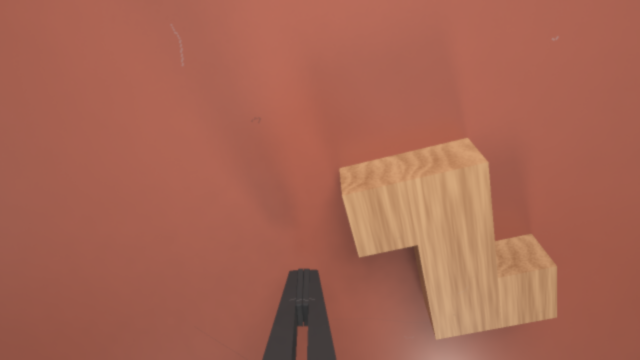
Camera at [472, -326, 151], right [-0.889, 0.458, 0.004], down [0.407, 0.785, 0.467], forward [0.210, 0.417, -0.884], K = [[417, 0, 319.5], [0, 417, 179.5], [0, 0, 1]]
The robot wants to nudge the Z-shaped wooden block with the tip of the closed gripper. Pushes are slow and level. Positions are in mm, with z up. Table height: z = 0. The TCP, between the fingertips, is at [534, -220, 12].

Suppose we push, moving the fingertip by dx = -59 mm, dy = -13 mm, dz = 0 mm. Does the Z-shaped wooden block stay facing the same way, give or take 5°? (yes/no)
no
